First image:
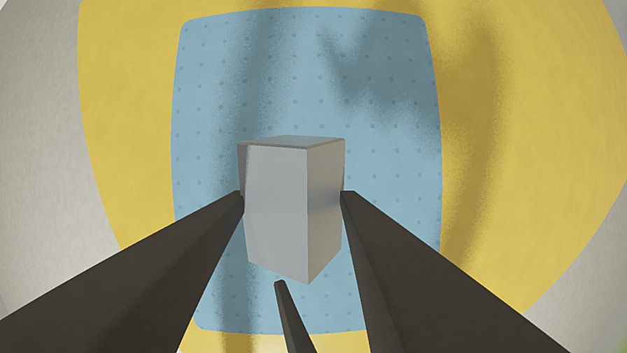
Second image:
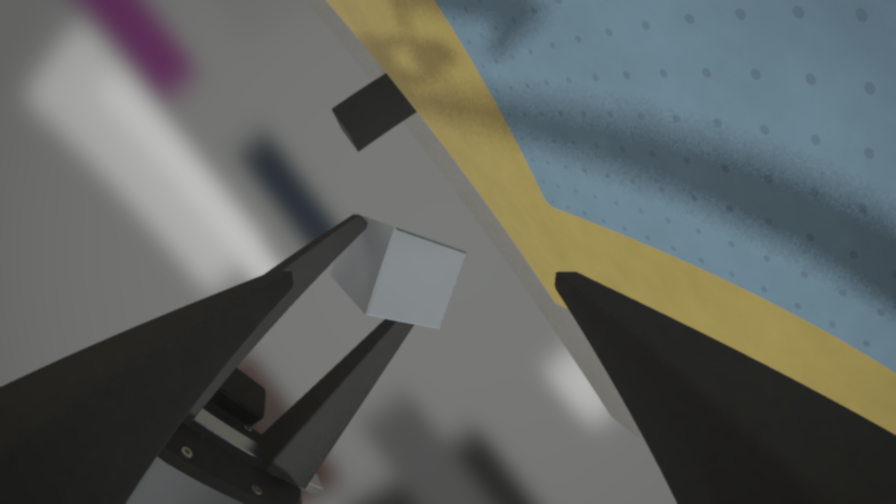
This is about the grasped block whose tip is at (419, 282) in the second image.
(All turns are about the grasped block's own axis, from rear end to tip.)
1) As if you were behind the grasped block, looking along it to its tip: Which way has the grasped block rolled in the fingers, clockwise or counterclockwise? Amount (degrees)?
Clockwise, 29.5°

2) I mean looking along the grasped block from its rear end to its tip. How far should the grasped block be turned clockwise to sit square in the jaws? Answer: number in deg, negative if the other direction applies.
-29.5
